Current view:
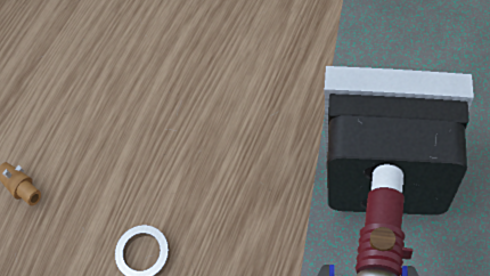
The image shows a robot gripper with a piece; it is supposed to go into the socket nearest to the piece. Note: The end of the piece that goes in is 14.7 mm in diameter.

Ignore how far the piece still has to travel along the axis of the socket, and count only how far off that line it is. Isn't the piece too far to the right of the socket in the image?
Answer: Yes

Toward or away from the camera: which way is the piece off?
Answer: Toward the camera

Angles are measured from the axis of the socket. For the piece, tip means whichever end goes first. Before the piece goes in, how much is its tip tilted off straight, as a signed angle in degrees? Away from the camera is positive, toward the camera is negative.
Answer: +10°

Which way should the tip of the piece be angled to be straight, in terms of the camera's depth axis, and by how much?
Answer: Toward the camera, 10°

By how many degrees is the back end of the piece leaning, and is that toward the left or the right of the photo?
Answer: 4°, toward the left.

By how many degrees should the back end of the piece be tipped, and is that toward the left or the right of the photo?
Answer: 4°, toward the right.

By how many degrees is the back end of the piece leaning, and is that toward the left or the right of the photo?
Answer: 4°, toward the left.
